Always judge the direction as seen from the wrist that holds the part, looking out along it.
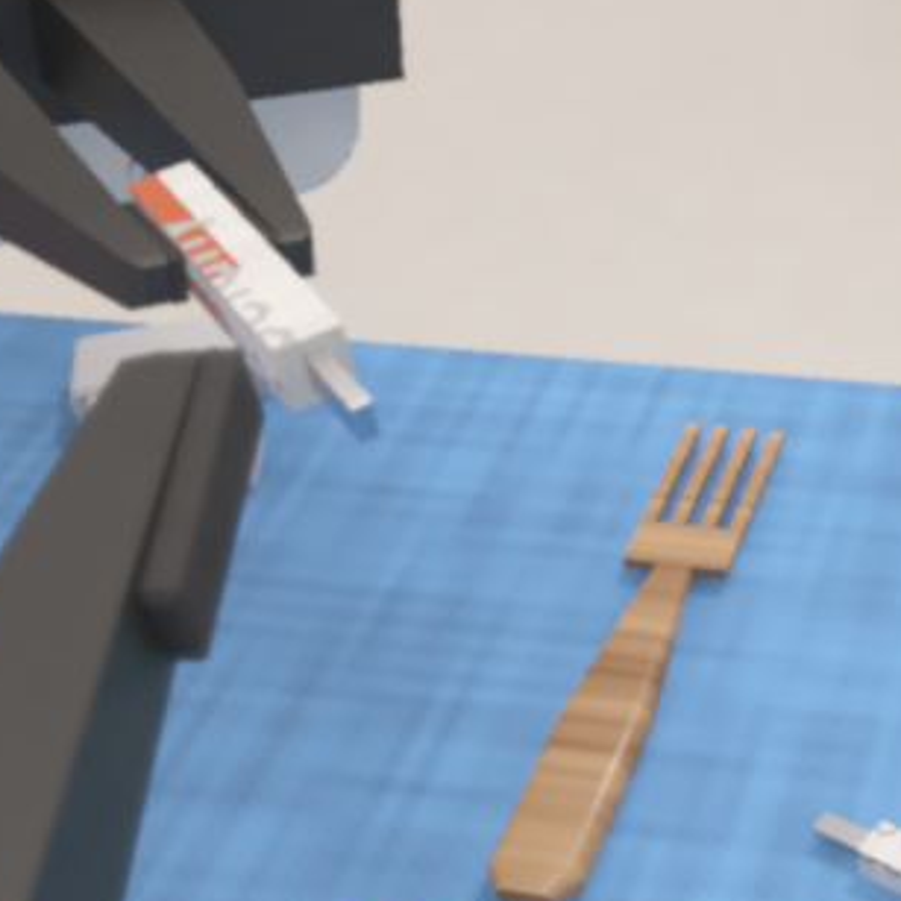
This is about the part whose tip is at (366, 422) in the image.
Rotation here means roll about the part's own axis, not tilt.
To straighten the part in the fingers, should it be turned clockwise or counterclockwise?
Counterclockwise
